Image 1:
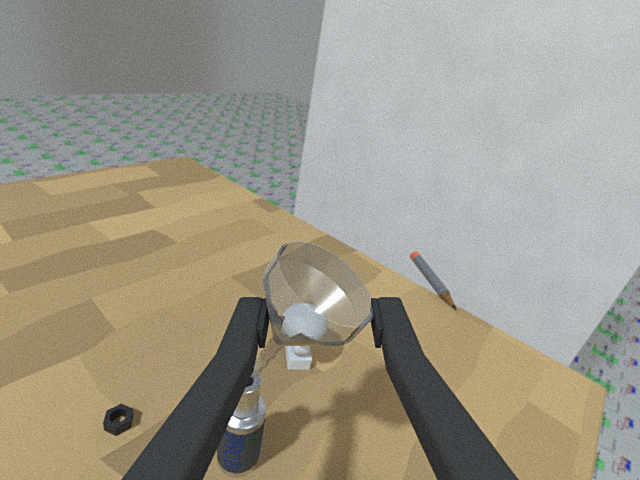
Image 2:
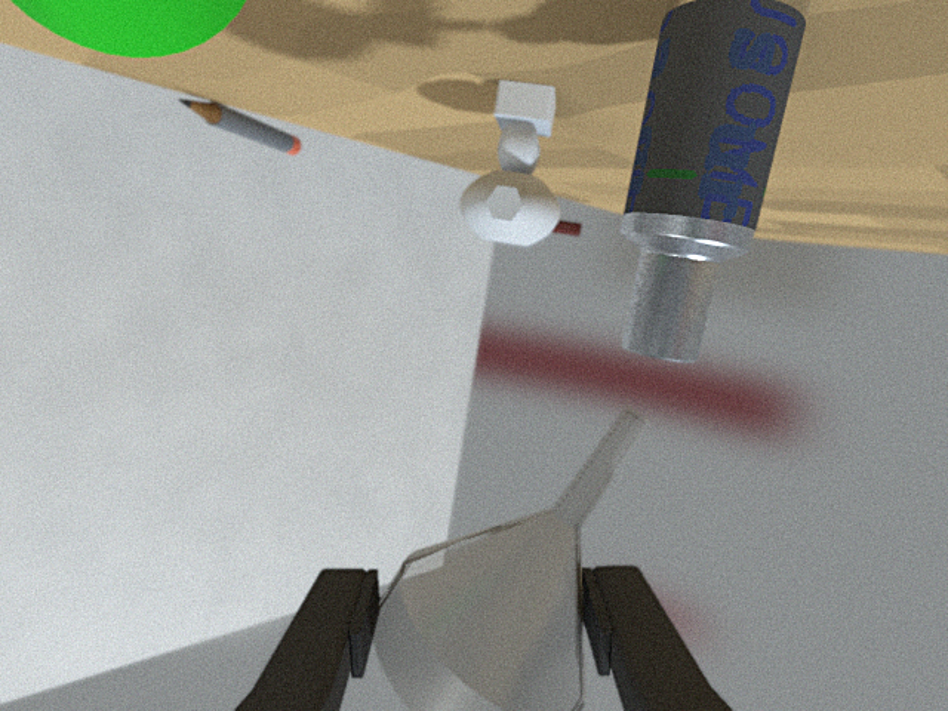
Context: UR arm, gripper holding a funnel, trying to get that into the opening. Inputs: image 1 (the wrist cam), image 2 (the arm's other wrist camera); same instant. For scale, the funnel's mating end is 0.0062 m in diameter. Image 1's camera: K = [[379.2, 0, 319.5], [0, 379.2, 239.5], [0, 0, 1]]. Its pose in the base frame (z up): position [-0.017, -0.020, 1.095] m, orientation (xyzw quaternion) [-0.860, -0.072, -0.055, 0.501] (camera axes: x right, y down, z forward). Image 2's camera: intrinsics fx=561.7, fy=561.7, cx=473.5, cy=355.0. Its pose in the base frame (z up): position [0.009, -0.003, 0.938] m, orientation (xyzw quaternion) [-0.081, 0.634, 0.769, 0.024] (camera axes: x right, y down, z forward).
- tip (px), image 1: (252, 372)
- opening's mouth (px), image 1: (246, 379)
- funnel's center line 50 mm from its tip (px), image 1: (315, 296)
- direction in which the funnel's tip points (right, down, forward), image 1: [-0.54, 0.72, 0.44]
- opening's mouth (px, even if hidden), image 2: (658, 354)
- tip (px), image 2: (638, 413)
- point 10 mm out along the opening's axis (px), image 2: (646, 406)
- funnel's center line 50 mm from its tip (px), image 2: (489, 628)
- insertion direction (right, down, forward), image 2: [0.15, -0.97, -0.18]
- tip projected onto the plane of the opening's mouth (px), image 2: (650, 356)
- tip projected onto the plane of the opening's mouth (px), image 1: (250, 388)
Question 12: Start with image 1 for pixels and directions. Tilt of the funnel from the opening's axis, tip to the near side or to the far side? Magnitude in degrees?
far side, 3 degrees
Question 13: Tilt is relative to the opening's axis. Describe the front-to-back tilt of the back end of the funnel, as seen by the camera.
Leaning toward the camera
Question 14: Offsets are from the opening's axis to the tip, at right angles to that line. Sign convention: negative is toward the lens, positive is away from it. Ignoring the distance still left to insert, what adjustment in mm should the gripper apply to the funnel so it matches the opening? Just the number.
4.6
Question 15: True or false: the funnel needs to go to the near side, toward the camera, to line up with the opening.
False
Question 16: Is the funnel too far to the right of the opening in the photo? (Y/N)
Y
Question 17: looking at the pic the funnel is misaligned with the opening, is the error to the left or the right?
to the right
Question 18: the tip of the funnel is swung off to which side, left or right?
left
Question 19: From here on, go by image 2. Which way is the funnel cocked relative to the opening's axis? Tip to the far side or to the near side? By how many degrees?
far side, 9 degrees
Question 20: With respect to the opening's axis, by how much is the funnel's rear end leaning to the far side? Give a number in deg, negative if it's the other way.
-9
